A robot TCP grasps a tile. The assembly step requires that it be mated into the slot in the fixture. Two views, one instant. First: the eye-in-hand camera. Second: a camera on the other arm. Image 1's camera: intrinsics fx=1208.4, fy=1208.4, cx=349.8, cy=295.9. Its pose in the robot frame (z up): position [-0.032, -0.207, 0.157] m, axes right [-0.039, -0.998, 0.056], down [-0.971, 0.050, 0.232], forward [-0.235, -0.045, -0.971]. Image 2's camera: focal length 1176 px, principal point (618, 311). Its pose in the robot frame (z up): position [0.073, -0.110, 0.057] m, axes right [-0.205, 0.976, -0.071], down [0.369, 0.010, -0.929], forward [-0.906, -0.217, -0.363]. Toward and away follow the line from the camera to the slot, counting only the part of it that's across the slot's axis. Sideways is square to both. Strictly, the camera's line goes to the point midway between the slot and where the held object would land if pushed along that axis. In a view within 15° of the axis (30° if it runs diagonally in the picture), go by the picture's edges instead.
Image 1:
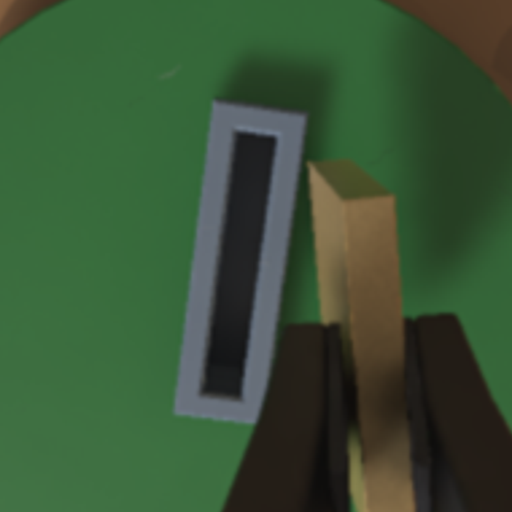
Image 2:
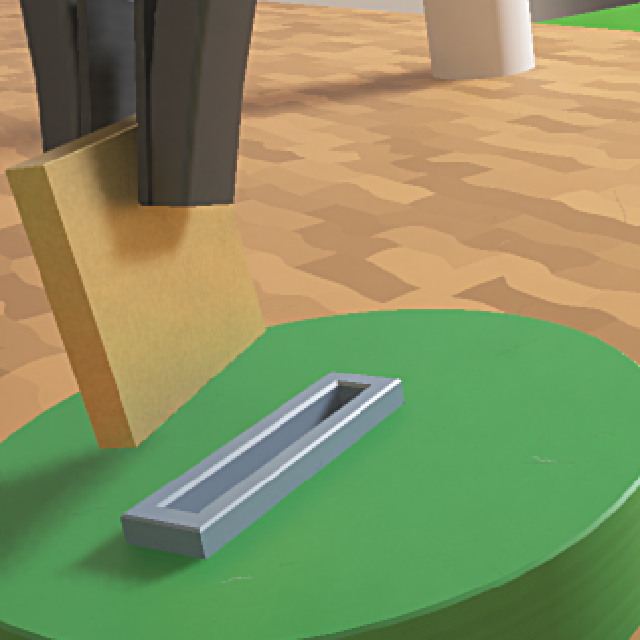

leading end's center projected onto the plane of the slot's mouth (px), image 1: (337, 287)
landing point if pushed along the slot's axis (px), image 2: (200, 425)
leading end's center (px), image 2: (191, 384)

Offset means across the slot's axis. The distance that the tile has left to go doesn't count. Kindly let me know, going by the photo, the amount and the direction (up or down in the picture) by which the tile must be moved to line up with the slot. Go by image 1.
Up, 3.2 mm

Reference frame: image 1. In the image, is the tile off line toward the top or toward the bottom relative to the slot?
Toward the bottom
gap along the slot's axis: 0.70 cm
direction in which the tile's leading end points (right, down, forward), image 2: [0.14, 0.92, 0.36]
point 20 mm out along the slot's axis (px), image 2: (249, 316)

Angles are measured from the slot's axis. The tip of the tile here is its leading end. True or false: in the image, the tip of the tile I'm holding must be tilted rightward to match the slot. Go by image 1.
True
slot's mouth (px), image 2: (274, 440)
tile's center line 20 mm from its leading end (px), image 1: (357, 331)
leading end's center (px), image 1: (339, 298)
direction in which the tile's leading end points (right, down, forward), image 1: [-0.12, -0.21, 0.97]

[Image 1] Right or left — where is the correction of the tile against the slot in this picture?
Left
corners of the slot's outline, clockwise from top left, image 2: (161, 504), (337, 382), (367, 386), (196, 511)

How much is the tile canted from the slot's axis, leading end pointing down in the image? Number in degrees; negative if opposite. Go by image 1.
1
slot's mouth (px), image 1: (239, 268)
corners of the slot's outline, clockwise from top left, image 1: (236, 130), (278, 136), (241, 398), (201, 393)

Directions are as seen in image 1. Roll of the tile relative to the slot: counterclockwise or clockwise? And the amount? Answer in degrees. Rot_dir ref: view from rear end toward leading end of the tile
13° counterclockwise

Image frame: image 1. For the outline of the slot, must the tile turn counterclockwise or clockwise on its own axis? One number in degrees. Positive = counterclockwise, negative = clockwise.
-13
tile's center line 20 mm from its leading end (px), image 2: (154, 263)
